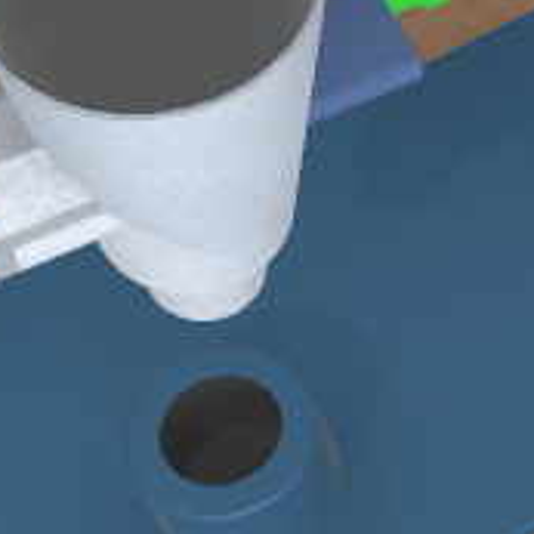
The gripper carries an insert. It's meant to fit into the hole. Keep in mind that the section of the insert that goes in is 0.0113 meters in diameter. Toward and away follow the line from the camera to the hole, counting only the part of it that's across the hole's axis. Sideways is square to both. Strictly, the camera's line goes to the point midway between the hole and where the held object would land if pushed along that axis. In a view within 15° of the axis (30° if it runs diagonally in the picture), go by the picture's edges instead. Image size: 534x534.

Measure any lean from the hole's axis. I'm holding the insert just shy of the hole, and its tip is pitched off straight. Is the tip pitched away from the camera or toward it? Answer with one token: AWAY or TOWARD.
AWAY

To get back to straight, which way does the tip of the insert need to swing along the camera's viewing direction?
Toward the camera

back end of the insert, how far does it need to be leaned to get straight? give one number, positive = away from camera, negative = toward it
+5°

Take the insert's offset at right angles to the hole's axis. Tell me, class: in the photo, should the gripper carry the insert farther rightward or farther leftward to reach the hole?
It should carry it farther leftward.

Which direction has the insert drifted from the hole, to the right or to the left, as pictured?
It has drifted to the right.

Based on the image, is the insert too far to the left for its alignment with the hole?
No

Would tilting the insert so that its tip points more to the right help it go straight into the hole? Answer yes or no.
yes

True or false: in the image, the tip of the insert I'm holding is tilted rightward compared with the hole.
False
